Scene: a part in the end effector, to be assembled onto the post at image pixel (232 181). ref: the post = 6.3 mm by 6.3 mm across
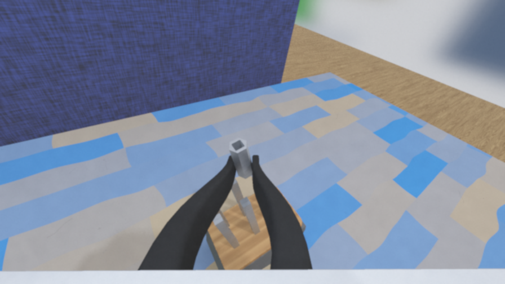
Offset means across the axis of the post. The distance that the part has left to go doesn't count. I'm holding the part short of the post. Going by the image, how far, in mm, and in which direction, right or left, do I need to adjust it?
12.3 mm, left
